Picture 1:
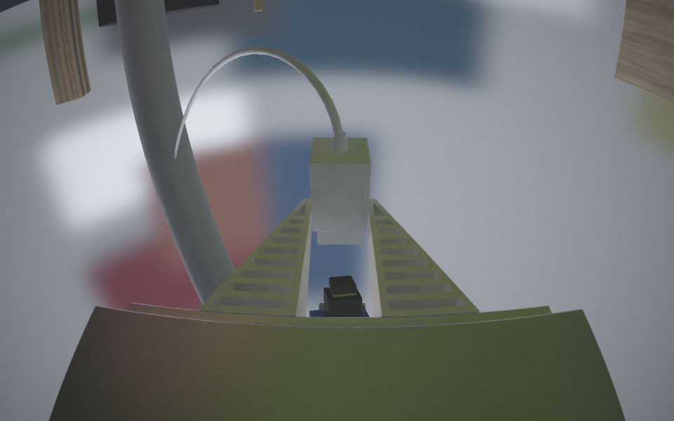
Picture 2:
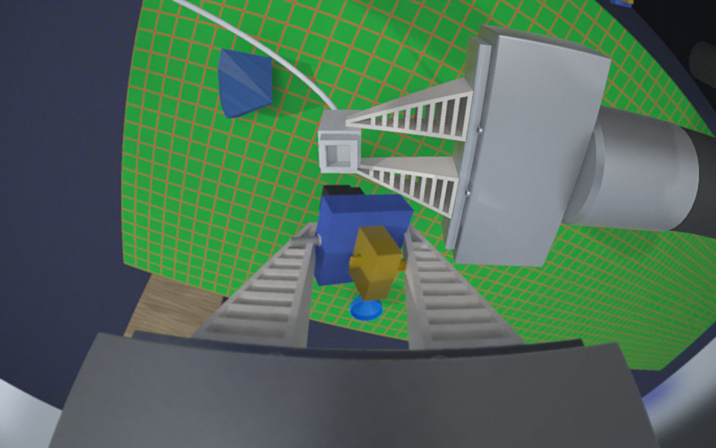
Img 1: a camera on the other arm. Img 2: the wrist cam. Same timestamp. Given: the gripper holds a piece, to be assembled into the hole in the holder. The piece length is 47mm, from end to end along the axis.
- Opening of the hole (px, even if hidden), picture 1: (339, 230)
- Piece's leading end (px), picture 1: (342, 280)
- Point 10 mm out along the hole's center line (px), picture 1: (339, 248)
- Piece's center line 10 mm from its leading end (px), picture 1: (342, 299)
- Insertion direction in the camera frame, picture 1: [0.00, -0.81, -0.59]
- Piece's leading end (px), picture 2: (333, 196)
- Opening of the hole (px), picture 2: (338, 157)
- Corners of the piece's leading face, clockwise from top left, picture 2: (323, 185), (348, 184), (343, 207), (319, 207)
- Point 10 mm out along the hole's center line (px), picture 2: (337, 167)
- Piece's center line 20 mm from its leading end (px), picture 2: (351, 225)
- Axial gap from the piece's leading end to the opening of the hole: 31 mm
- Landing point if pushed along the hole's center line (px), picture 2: (338, 159)
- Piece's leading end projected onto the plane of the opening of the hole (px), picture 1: (343, 230)
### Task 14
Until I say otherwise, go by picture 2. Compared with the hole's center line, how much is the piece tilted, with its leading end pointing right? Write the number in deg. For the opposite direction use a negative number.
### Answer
-21.8
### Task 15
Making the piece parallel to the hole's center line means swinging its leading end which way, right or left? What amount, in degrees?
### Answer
21.8° right
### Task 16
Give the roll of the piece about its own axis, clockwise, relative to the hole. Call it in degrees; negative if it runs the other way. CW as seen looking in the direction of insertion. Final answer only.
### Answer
11.8
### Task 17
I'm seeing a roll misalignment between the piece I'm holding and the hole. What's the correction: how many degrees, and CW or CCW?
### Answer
11.8° CCW
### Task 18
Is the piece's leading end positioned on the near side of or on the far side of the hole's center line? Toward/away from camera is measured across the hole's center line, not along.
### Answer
Far side
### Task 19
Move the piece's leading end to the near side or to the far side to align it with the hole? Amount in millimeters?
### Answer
2 mm to the near side
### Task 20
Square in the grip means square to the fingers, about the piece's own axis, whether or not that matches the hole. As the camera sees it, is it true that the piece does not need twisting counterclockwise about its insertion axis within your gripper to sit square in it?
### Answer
No
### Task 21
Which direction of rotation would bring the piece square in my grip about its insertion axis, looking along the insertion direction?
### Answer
Counterclockwise
